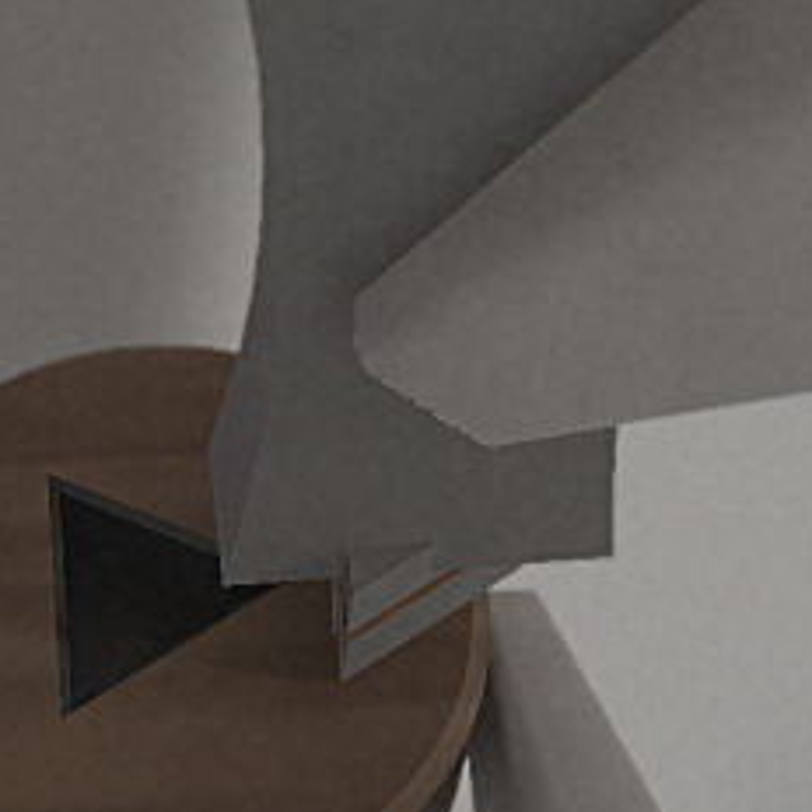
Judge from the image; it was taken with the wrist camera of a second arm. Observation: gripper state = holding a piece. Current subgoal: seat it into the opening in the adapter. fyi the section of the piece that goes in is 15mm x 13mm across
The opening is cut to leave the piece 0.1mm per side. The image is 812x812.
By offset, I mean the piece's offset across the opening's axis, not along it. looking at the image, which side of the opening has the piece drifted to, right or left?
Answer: right

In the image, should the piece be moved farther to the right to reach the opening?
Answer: No

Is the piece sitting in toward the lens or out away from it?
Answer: out

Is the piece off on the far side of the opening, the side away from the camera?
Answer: Yes

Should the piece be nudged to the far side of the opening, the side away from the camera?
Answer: No
